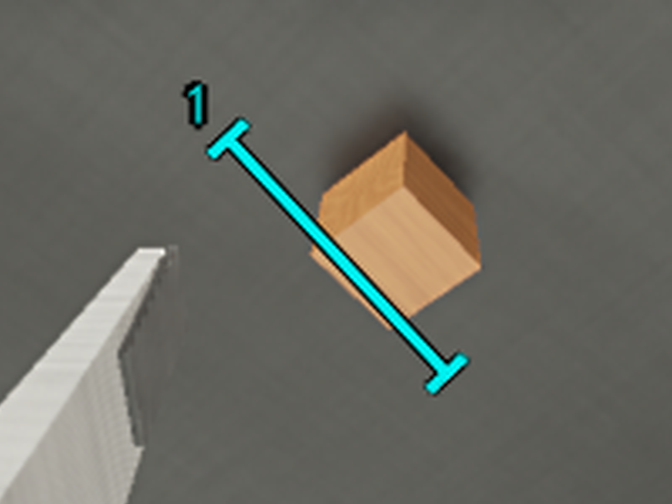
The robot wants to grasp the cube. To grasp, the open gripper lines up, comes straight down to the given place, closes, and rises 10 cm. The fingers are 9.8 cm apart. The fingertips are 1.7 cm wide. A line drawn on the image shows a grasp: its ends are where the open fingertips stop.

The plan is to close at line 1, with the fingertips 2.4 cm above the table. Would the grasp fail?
No
